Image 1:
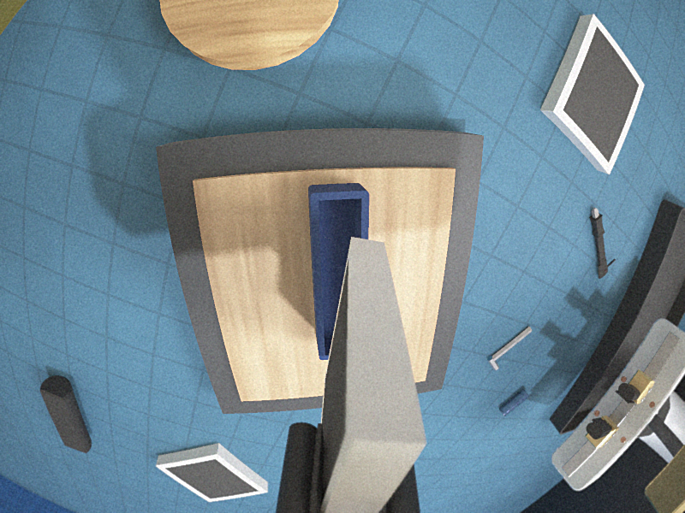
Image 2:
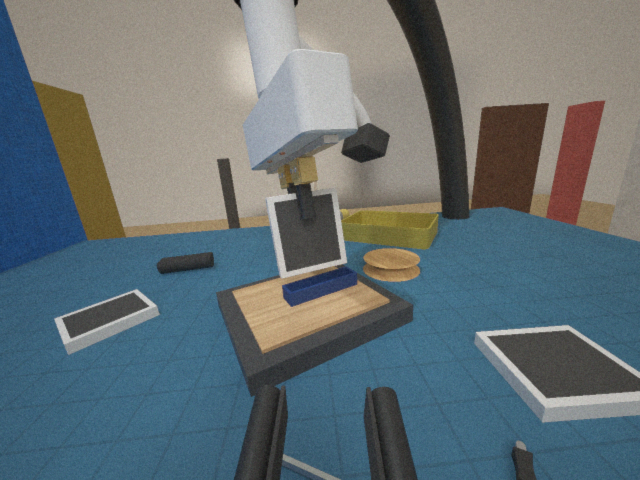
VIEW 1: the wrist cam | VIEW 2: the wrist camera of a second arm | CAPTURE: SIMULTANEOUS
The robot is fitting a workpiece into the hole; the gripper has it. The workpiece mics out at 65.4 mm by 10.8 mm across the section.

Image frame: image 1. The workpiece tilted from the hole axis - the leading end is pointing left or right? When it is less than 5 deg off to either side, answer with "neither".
right
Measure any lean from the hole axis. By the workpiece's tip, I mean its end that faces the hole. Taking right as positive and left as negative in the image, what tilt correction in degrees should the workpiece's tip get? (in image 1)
-10°
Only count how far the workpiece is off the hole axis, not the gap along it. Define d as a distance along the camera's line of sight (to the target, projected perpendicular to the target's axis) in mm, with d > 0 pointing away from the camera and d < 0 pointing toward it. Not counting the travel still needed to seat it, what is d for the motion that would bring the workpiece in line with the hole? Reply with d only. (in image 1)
-7
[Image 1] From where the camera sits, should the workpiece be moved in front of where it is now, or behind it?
in front
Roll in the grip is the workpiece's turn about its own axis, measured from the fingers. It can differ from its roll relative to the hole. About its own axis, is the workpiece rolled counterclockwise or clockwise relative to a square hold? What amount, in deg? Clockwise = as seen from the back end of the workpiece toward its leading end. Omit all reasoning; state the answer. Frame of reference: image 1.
10 deg clockwise
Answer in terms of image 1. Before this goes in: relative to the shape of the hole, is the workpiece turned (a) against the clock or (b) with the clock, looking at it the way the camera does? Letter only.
b
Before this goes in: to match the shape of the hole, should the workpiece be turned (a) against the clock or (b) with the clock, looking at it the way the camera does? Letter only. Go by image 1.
a
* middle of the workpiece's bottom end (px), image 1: (350, 320)
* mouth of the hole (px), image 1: (341, 286)
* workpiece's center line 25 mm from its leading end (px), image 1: (350, 367)
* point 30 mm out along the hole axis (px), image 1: (355, 333)
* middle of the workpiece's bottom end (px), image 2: (313, 269)
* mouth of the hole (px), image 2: (320, 278)
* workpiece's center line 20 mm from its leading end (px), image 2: (310, 249)
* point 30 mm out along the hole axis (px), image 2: (318, 250)
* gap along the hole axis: 13 mm
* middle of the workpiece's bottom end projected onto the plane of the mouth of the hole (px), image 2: (314, 281)
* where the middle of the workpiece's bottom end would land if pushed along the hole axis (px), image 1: (345, 301)
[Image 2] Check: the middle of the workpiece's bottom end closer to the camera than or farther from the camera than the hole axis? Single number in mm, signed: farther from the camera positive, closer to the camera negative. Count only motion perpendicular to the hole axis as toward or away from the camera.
-5
